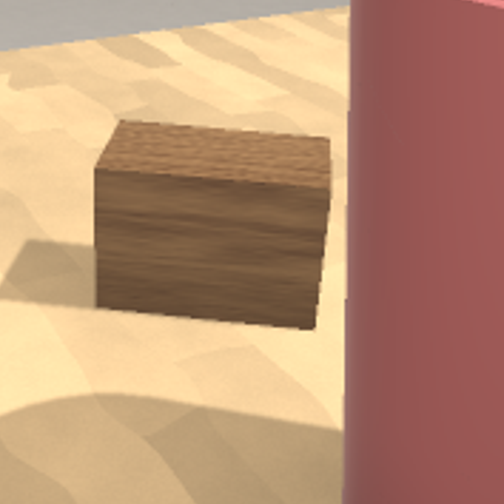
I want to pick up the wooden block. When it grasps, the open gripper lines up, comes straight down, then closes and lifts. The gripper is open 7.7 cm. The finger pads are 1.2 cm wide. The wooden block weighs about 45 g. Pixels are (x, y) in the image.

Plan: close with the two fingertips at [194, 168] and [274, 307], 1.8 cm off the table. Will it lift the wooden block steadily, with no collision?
Yes
